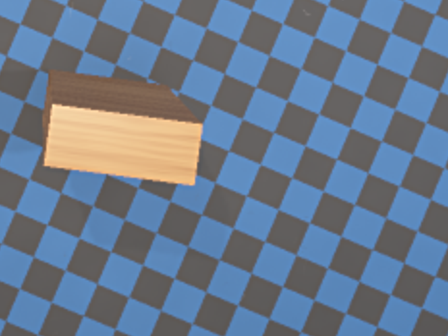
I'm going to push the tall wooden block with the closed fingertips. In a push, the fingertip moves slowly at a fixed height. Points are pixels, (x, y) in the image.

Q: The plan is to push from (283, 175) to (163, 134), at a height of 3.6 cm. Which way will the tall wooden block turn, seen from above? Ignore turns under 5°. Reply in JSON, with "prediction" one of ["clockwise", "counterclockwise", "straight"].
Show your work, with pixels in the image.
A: In the image, it goes mostly left.
The center of mass is at (112, 120).
The push's line passes through the center of mass.
Pushing left, through the center of mass, slides it with almost no turn.
Answer: {"prediction": "straight"}
